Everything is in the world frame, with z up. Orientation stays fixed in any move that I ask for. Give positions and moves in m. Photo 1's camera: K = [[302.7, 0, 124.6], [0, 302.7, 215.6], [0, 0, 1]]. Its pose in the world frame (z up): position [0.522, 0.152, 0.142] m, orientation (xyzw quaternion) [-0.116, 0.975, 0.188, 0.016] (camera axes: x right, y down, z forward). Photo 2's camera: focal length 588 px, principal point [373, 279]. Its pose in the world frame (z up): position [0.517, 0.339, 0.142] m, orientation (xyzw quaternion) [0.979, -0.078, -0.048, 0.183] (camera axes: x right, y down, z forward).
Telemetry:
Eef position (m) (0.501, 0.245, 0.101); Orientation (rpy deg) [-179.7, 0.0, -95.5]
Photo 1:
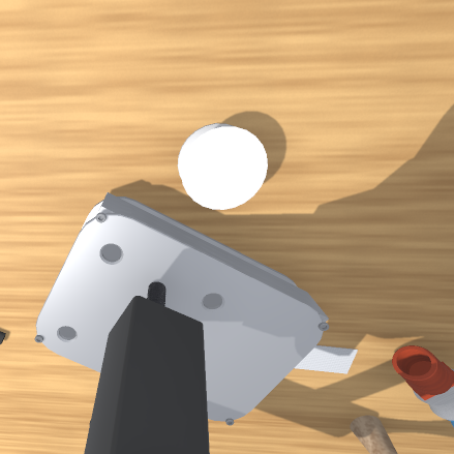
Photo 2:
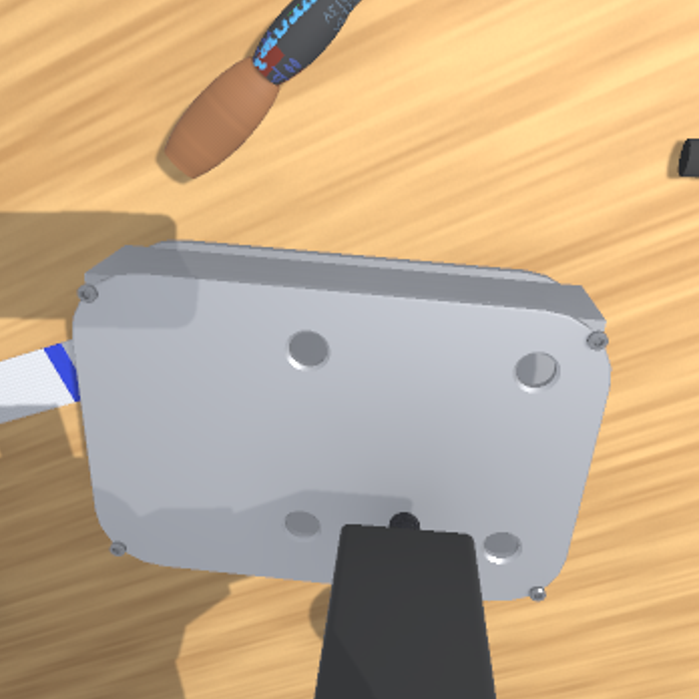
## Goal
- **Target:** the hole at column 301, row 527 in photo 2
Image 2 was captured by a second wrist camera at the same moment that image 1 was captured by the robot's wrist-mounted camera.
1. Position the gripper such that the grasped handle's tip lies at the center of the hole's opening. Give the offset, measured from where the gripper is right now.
(-0.027, 0.002, -0.001)
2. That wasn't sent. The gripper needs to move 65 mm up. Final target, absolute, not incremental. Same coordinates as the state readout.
(0.501, 0.245, 0.166)
